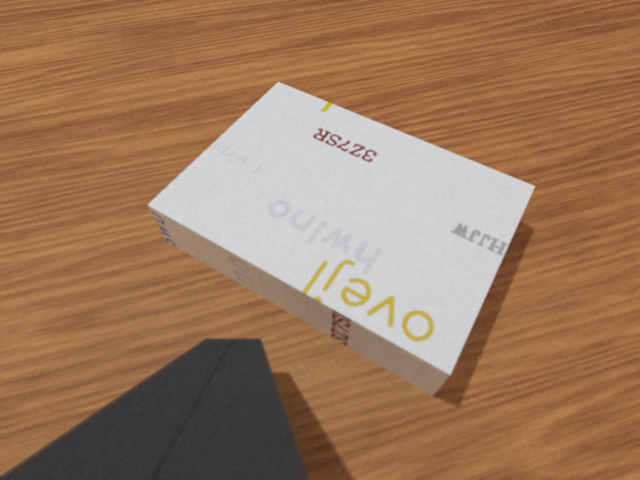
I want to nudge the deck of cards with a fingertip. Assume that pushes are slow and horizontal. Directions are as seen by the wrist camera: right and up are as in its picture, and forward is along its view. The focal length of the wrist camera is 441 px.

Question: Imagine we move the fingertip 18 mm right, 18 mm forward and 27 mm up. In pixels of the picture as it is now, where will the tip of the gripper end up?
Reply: (318, 244)

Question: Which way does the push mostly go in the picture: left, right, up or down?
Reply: up

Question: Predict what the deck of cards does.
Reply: It slides along with almost no turn.

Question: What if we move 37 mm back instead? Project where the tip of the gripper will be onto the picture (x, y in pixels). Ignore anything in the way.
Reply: (184, 446)
